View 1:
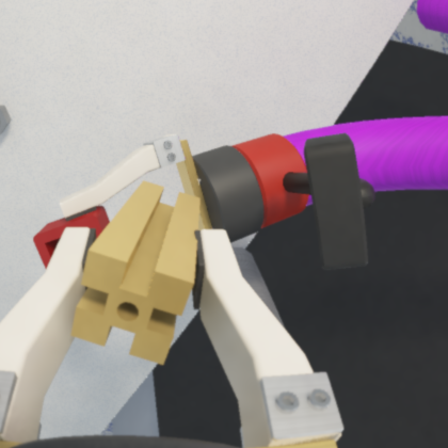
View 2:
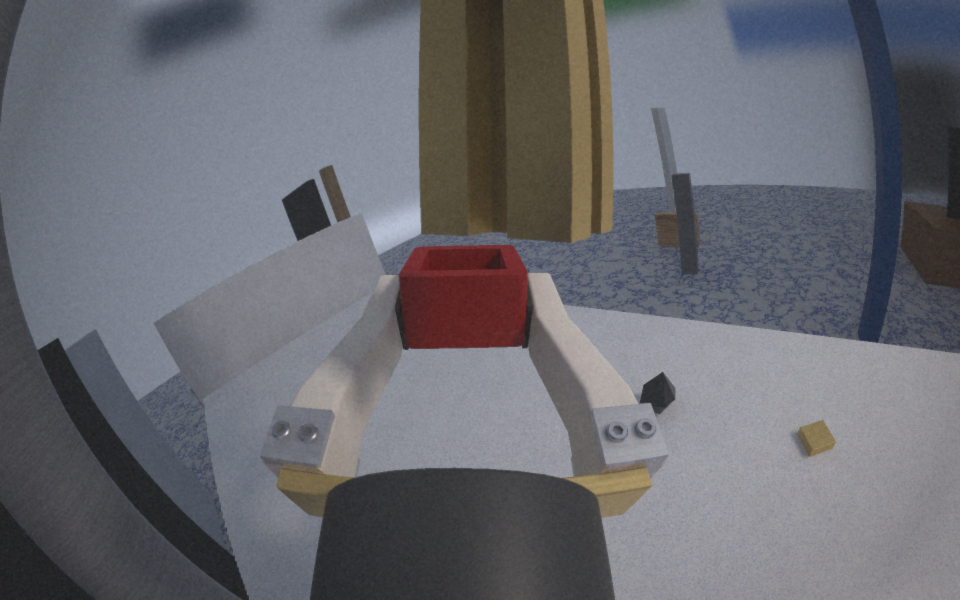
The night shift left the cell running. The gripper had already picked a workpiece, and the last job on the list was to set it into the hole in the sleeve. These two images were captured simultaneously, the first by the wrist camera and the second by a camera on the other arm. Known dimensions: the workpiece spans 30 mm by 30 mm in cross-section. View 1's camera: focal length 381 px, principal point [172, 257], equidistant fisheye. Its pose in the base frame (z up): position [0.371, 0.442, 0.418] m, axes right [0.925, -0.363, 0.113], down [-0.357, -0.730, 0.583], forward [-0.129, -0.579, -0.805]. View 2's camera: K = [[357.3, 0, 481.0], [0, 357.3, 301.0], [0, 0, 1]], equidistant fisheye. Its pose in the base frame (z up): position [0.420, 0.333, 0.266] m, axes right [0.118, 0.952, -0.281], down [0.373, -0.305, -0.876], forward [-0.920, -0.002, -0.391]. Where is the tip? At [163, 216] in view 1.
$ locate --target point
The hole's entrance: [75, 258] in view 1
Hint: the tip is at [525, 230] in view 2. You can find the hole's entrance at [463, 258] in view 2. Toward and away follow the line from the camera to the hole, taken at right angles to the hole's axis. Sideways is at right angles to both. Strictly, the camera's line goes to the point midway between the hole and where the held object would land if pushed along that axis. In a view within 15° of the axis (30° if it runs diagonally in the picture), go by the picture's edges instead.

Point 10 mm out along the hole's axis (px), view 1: [72, 264]
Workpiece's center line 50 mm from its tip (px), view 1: [149, 252]
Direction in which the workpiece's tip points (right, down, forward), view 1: [0.09, -0.39, 0.92]
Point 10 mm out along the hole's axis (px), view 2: [463, 232]
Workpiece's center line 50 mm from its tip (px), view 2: [520, 8]
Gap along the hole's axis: 22.3 mm
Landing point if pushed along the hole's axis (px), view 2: [521, 328]
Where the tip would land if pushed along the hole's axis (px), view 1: [163, 206]

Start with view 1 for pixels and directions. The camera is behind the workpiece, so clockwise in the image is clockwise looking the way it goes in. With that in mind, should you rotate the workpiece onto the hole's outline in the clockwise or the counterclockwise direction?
Rotate it in the counterclockwise direction.

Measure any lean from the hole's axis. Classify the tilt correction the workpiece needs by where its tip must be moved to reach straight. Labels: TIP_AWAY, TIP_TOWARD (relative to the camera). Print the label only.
TIP_AWAY

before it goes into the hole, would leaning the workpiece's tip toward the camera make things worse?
yes

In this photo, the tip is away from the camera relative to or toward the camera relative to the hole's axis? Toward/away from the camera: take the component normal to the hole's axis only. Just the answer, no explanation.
Toward

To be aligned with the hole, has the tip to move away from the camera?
Yes

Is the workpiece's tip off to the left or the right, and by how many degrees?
The right, 4°

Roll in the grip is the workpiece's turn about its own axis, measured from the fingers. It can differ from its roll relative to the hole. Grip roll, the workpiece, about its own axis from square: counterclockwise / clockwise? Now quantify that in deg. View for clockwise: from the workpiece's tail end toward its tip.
Clockwise, 15°
